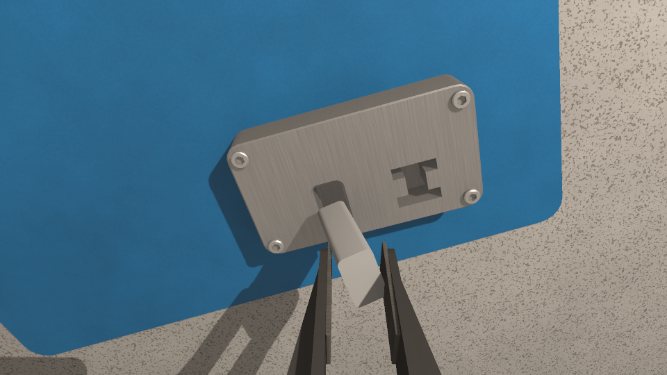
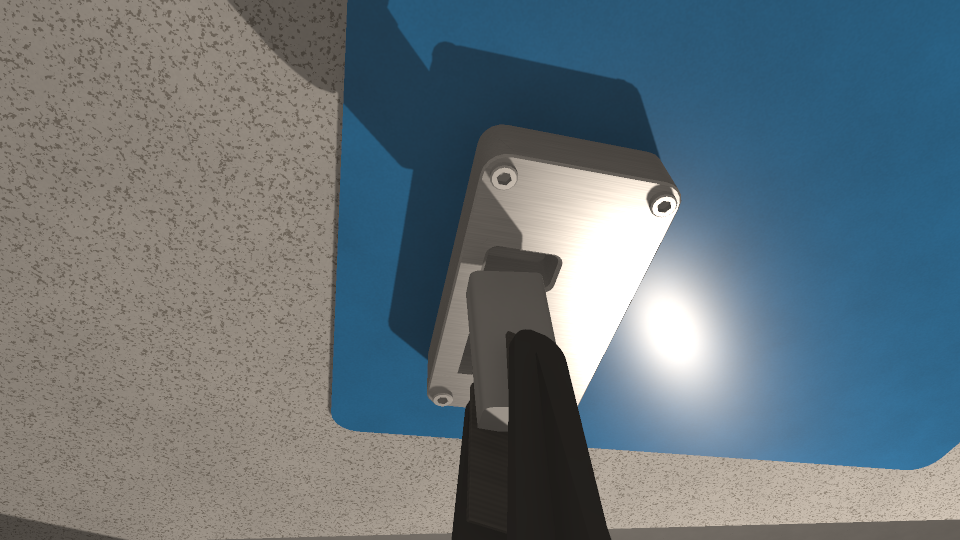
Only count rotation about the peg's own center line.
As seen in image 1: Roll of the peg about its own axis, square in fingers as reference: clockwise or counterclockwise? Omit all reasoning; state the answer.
Counterclockwise
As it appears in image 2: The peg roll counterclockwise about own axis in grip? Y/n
Yes
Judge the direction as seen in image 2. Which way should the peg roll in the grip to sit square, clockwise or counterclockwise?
Clockwise
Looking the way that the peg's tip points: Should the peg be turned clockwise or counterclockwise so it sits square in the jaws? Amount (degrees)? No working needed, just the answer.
20 degrees clockwise
